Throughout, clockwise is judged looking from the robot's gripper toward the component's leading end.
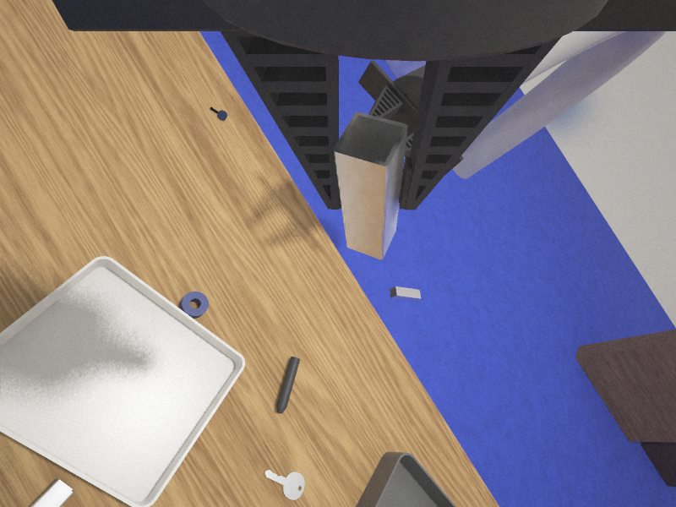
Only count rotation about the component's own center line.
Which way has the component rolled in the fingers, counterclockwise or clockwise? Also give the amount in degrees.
clockwise, 24.4 deg
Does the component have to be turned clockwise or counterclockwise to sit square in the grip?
counterclockwise
